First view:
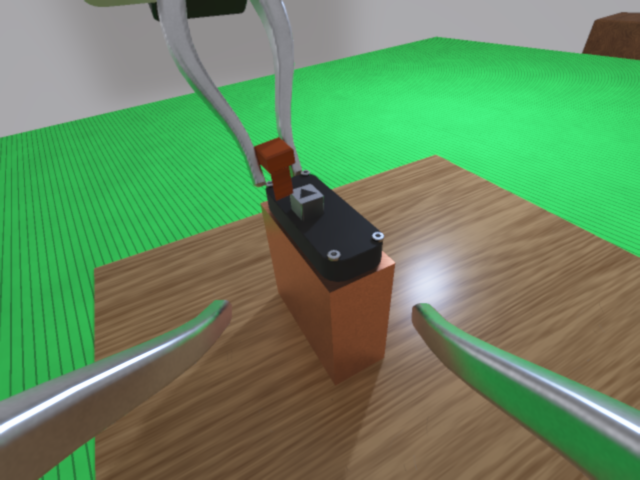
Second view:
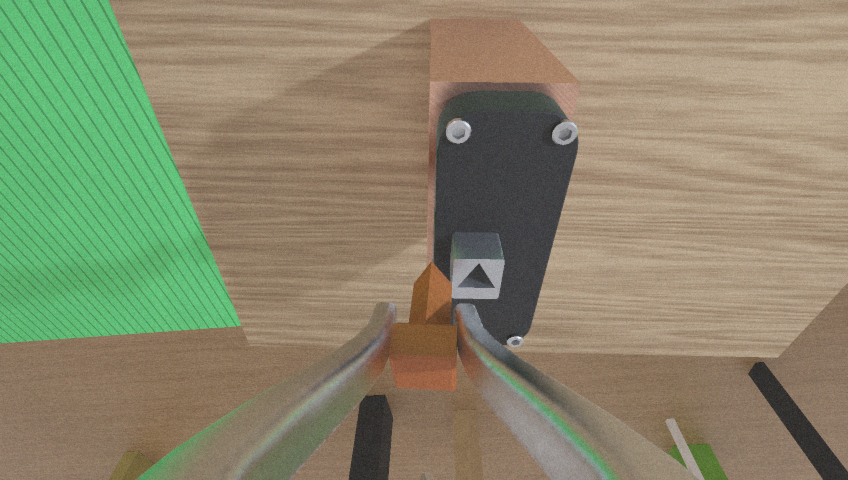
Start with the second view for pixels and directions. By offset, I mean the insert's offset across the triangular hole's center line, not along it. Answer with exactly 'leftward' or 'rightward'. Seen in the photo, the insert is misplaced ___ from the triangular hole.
leftward
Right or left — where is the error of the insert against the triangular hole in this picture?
Left
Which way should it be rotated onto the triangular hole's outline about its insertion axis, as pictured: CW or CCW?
CW
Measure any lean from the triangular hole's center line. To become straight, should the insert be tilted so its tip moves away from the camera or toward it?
It should be tilted so its tip moves away from the camera.
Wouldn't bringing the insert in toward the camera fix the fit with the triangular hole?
No
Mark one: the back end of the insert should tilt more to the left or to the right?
right
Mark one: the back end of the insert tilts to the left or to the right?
left
